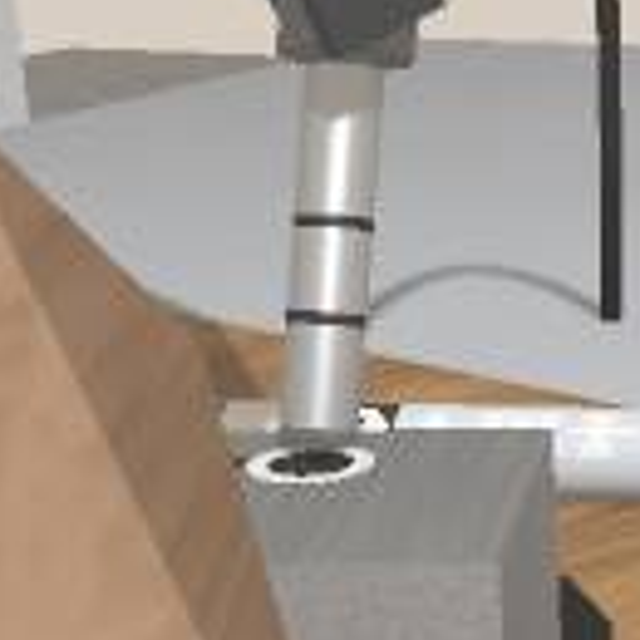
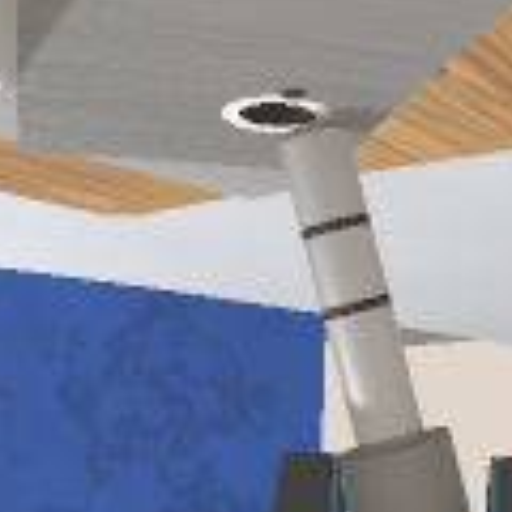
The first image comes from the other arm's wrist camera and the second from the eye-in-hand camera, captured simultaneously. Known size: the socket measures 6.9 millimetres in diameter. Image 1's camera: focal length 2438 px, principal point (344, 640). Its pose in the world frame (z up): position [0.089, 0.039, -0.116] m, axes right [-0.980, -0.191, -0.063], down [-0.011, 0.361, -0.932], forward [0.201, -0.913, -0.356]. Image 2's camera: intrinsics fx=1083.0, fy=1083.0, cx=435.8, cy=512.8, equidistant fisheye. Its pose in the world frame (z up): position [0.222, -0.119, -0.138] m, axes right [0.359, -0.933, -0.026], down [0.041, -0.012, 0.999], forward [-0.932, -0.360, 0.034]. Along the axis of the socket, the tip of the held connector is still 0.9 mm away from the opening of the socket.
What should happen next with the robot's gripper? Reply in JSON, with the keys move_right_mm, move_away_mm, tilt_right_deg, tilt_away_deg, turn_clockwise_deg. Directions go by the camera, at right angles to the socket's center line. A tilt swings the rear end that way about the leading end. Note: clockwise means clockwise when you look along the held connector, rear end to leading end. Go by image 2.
{"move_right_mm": -3.0, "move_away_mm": -0.7, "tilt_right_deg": -17, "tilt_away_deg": -9, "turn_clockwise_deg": 0}
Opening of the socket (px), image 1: (310, 463)
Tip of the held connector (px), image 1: (317, 441)
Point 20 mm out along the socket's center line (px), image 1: (292, 208)
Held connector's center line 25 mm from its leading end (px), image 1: (340, 122)
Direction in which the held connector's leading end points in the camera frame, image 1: [-0.07, 1.00, 0.06]
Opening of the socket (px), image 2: (277, 114)
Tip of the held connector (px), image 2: (309, 127)
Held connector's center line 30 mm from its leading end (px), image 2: (392, 443)
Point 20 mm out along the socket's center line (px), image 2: (266, 333)
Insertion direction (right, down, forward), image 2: [0.03, -1.00, -0.03]
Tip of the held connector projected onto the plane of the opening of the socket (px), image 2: (310, 118)
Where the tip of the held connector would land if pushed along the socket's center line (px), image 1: (318, 452)
